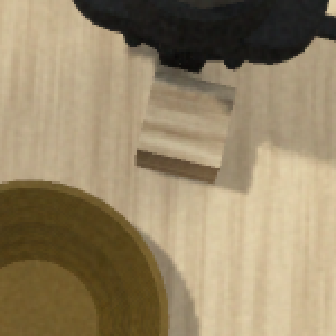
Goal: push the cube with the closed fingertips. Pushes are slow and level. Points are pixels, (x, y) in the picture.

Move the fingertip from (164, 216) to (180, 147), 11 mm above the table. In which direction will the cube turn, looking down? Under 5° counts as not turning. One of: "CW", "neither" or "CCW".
neither

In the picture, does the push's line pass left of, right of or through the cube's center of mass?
Through it
